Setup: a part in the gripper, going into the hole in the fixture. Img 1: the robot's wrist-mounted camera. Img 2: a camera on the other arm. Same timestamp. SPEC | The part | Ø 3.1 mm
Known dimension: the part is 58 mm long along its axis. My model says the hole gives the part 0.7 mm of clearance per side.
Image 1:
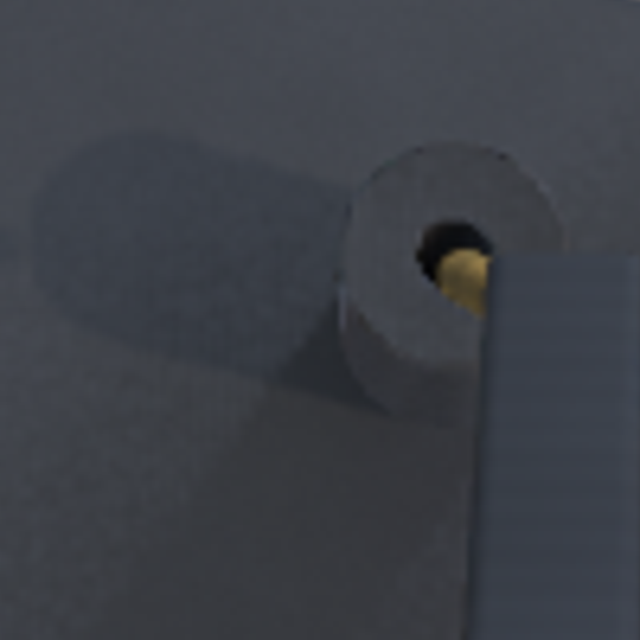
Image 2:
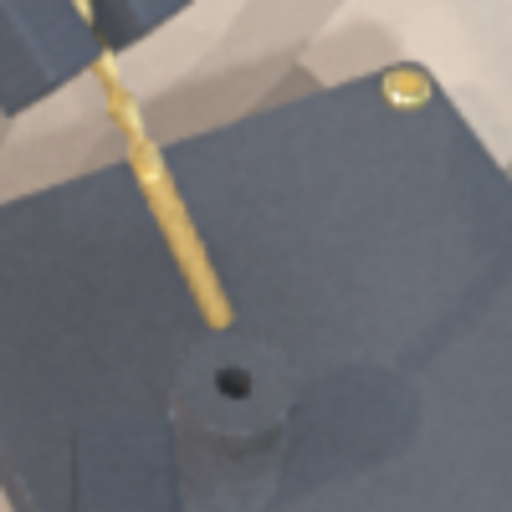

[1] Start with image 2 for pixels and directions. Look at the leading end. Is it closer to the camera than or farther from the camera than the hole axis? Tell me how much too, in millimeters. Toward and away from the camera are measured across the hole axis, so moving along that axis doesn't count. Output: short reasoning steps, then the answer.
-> Image 2: leading end at (220, 319), hole at (235, 381)
Image 1: leading end at (462, 276), hole at (453, 254)
Let g be the gap along the axis, d the offset away from image 2's camera, and s the offset to the right in image 2
s ≈ -2.9 mm
In image 2 it looks 6.6 mm out along the axis: 0.55 g + 0.84 d + 0.01 s = 6.6
In image 1 it looks -1.2 mm out along the axis: 0.21 g - 0.66 d + 0.72 s = -1.2
Solving: g = 9.5 mm, d = 1.7 mm
=> Farther, 1.7 mm
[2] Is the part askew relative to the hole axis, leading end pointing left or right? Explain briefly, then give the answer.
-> Leading end at (220, 319)
30 mm back along its center line: (137, 143)
If it were straight, that would be at (246, 150)
The difference has a component of 108.8 px left
At about 9.88 px/mm, that's 108.8 / 9.88 = 11.0 mm
Its tail end leans asin(11.0 / 30) = 22° that way, so its leading end points right
=> Right
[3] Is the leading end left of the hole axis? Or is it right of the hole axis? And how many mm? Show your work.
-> Leading end at (220, 319), hole at (235, 381)
Gap along the axis ≈ 9.4 mm
Pushed straight in, it lands at (213, 365)
Its miss has a component of 24.9 px left
Scale that way ≈ 8.61 px/mm
Offset = 24.9 / 8.61 = 2.9 mm
=> Left, 2.9 mm
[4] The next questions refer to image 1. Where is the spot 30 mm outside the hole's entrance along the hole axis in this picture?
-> (466, 131)
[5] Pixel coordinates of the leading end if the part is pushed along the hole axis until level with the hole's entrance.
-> (459, 308)
